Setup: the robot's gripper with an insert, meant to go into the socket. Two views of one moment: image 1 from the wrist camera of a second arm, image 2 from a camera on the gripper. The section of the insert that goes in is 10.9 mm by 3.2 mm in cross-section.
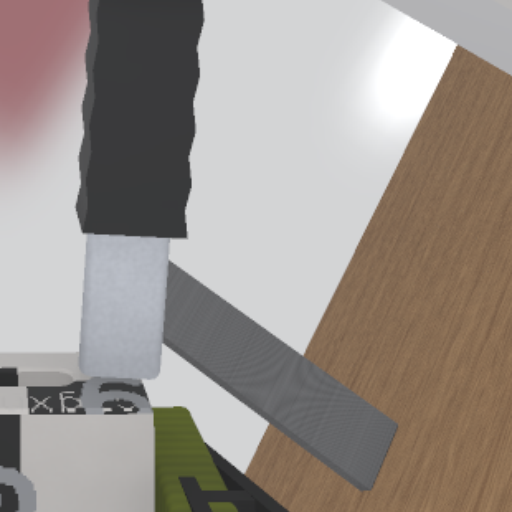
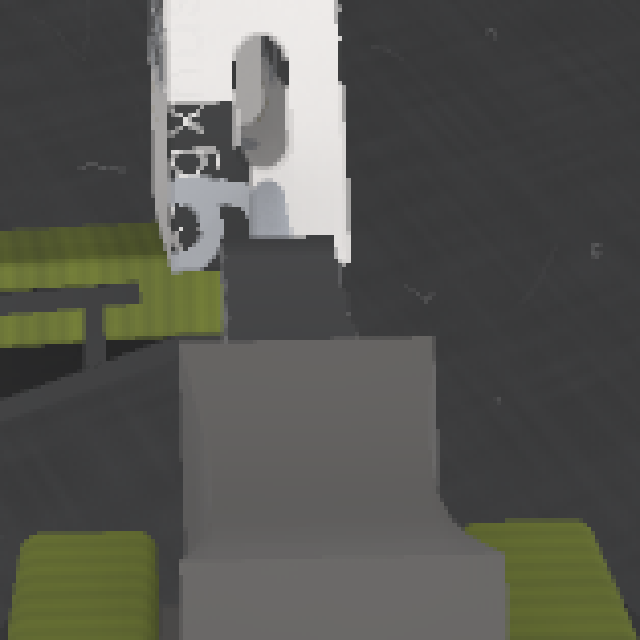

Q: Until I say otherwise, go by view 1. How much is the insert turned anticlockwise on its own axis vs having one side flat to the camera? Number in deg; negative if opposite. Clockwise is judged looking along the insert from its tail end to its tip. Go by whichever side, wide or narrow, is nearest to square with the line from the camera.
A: 10
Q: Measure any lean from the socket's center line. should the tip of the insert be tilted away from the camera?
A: no
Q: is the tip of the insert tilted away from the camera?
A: yes
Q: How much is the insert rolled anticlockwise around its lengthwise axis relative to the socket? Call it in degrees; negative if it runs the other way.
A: 0
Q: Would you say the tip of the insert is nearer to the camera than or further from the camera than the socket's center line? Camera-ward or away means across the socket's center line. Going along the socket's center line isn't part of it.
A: Further
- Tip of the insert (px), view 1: [118, 371]
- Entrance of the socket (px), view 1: [27, 376]
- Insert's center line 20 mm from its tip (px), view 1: [128, 226]
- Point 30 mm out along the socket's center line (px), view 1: [25, 151]
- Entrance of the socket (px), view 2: [261, 102]
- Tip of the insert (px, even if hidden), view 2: [268, 237]
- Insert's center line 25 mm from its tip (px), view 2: [282, 337]
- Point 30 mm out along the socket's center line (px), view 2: [304, 175]
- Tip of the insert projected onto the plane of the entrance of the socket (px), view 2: [268, 236]
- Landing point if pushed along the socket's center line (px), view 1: [118, 375]
